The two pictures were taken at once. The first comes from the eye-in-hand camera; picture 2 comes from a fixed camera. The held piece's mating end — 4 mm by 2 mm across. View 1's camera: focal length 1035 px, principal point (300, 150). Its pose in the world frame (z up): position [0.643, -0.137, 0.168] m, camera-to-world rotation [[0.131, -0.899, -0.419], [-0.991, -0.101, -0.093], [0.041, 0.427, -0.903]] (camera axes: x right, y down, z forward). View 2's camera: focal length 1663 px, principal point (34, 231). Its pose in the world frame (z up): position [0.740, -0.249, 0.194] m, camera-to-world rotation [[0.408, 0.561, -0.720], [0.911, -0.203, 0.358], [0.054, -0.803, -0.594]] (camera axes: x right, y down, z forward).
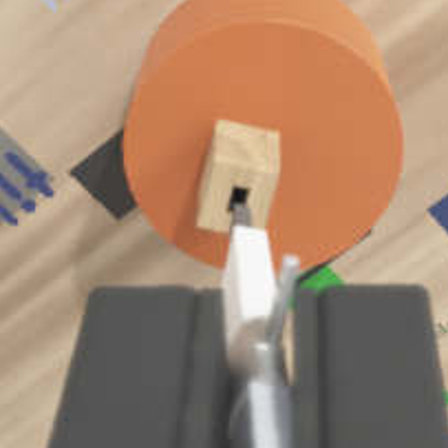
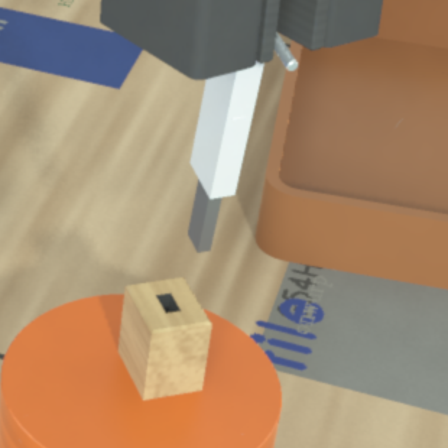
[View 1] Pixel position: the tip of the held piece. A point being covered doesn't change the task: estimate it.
(239, 218)

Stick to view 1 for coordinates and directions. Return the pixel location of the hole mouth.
(238, 200)

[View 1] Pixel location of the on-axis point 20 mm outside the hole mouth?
(235, 276)

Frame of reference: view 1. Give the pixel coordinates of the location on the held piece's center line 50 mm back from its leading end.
(263, 443)

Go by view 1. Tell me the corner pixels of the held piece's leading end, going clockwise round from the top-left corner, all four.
(234, 202), (250, 205), (243, 234), (228, 231)

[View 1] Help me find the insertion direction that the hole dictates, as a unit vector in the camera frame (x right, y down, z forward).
[-0.04, -0.43, 0.90]

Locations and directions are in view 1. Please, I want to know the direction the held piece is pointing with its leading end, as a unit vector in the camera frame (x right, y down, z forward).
[-0.09, -0.30, 0.95]

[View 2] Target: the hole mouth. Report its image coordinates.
(168, 303)

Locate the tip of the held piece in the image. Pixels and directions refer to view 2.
(198, 242)

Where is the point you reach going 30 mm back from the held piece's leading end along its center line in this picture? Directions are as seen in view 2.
(232, 80)

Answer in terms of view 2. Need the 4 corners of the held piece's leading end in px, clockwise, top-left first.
(187, 234), (200, 232), (210, 251), (197, 253)

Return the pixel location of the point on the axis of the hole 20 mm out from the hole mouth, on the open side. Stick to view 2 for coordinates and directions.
(182, 194)

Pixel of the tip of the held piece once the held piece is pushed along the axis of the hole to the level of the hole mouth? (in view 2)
(187, 324)

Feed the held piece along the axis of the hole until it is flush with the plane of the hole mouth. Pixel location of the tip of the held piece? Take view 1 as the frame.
(240, 165)

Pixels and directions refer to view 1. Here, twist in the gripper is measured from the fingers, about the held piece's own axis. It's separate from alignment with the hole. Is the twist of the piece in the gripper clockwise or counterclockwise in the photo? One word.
clockwise

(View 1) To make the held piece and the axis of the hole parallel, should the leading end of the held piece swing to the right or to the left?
Right

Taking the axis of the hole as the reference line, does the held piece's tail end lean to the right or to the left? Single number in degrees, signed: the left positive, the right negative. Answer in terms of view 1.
-3

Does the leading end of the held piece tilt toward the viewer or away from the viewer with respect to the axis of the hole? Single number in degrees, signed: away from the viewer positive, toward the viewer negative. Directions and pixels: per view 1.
8

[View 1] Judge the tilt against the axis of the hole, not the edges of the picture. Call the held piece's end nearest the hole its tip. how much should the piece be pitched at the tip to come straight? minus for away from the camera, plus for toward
+8°

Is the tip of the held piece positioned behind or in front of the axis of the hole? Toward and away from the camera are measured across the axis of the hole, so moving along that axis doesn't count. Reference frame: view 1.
In front

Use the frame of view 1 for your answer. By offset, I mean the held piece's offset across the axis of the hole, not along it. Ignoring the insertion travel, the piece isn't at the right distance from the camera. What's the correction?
Move it farther from the camera.

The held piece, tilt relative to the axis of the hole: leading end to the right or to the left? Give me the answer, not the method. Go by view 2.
Left

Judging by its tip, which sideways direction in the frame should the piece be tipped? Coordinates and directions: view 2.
Right

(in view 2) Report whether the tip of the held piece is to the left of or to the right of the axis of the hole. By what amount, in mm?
Right, 3.2 mm
